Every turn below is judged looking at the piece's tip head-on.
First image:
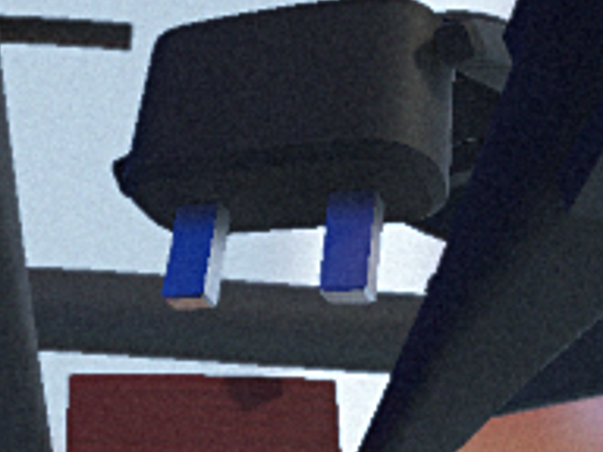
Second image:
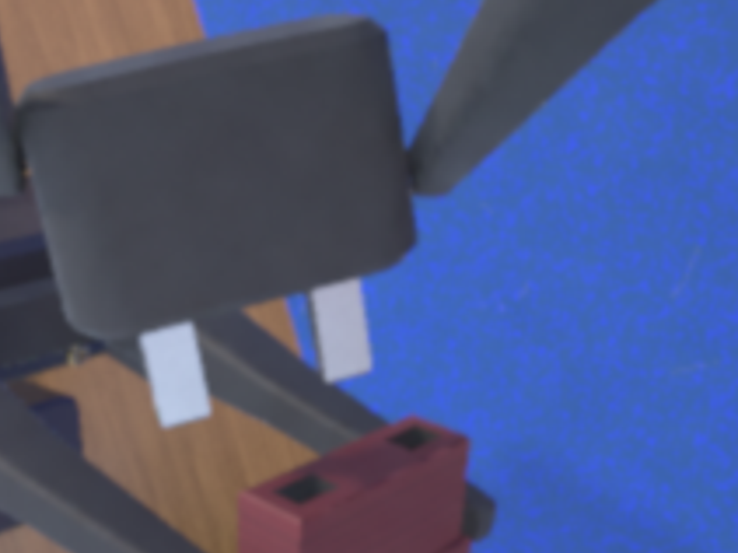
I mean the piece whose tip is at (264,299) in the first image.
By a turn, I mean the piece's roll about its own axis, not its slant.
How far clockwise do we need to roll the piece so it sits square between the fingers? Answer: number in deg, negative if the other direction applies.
-8.9

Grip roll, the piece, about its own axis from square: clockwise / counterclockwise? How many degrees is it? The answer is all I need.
Clockwise, 8.9 degrees

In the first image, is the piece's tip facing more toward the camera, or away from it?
Toward
